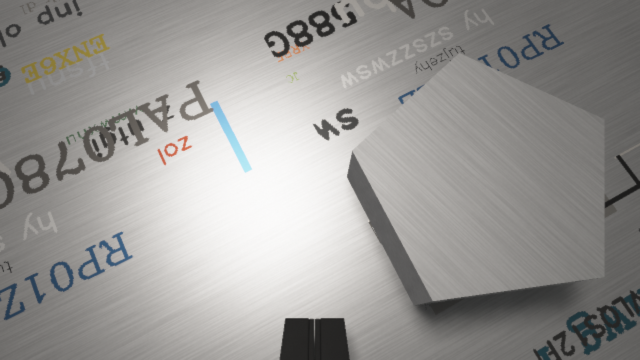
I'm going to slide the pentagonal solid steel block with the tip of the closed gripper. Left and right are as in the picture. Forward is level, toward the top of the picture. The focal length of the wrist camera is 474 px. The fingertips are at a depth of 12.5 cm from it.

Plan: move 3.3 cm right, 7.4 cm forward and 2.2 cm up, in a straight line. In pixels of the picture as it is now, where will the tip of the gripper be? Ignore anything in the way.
[439, 44]

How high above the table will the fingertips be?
3.0 cm

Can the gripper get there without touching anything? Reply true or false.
false

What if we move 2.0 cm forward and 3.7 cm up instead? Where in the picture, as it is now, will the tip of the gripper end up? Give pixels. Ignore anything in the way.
[315, 234]
